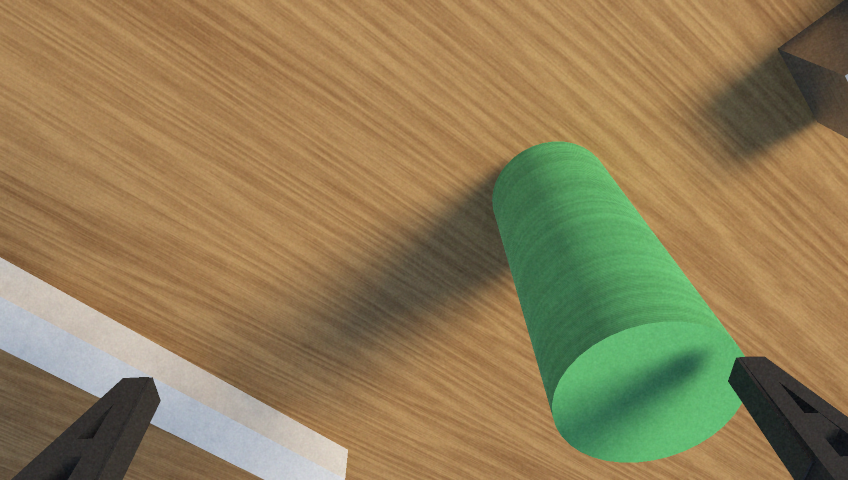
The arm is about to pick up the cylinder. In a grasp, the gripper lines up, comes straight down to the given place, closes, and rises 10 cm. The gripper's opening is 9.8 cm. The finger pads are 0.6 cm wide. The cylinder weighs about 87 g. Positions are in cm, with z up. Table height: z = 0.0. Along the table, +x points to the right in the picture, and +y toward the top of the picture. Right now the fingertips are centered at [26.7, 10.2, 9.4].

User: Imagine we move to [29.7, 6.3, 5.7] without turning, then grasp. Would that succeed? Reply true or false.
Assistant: false
